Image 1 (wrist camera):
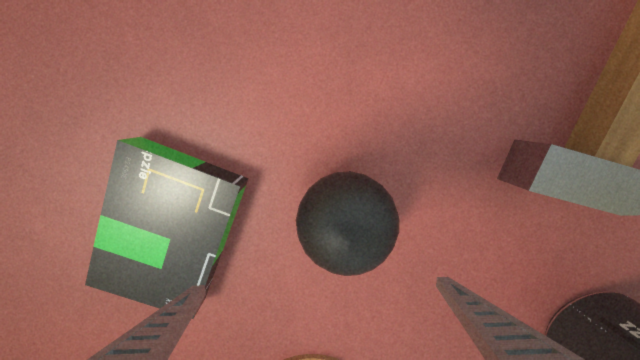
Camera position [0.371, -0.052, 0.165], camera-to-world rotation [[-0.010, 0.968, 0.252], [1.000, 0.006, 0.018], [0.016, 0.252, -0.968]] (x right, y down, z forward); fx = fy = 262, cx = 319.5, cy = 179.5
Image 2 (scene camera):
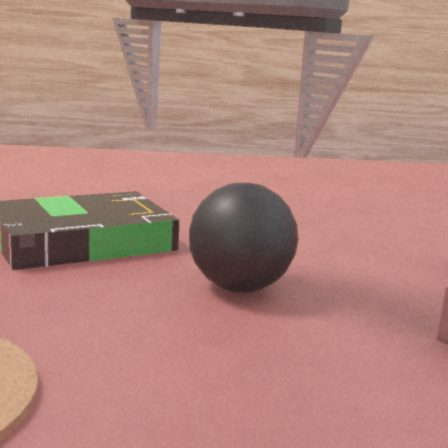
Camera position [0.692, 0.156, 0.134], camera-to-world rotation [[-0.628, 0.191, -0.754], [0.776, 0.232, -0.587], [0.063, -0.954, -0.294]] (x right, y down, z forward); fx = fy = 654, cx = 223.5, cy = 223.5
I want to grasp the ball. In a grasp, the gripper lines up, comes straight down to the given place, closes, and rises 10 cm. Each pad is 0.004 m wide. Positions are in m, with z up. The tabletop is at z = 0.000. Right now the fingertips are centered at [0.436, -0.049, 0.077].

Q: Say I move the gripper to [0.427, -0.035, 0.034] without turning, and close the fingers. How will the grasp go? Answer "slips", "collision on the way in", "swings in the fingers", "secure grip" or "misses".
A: secure grip
